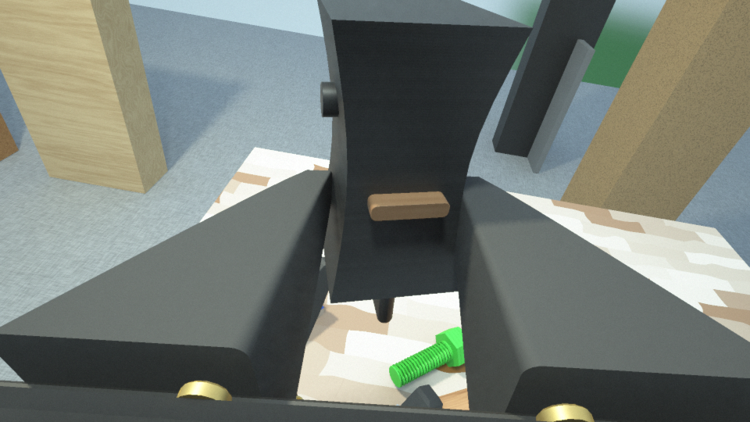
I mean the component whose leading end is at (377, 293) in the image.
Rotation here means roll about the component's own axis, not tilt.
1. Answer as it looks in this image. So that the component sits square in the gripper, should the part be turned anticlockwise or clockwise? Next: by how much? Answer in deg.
Clockwise, 14 degrees

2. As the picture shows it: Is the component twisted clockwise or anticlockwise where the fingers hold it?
Anticlockwise

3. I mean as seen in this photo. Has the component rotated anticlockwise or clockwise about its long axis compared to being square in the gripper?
Anticlockwise
